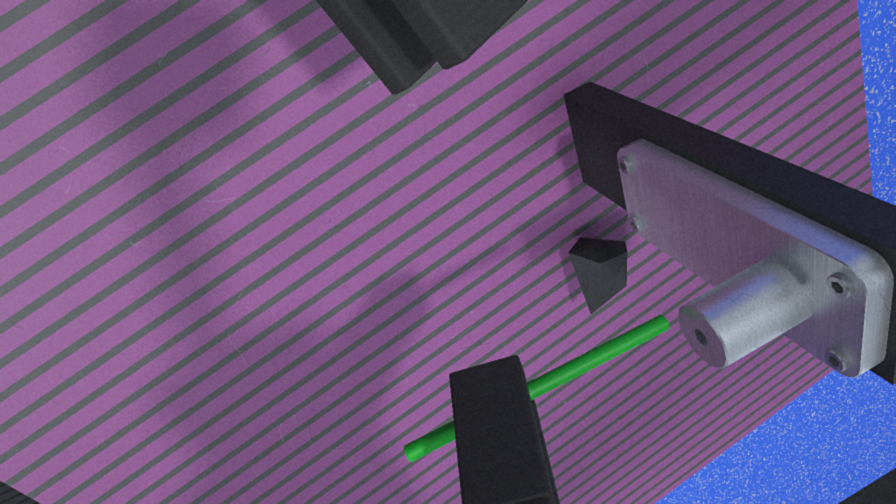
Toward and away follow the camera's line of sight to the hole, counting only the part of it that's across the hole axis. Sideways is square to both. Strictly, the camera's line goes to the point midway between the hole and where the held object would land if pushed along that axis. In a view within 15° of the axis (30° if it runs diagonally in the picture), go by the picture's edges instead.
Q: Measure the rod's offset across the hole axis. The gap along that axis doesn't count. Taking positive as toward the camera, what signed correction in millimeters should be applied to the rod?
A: +5.8 mm

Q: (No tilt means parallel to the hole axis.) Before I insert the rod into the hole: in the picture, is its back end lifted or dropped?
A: Lifted

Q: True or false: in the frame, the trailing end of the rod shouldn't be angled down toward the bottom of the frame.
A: False

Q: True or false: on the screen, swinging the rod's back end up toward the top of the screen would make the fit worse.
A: True

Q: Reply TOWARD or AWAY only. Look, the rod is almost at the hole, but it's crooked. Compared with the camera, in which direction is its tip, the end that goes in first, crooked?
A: TOWARD

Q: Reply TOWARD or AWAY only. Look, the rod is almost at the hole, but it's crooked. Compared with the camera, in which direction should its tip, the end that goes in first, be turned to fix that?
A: AWAY

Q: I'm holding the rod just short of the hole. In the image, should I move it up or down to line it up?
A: down

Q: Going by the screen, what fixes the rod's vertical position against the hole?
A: Bring it lower

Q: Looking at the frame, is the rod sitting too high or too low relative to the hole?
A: Too high
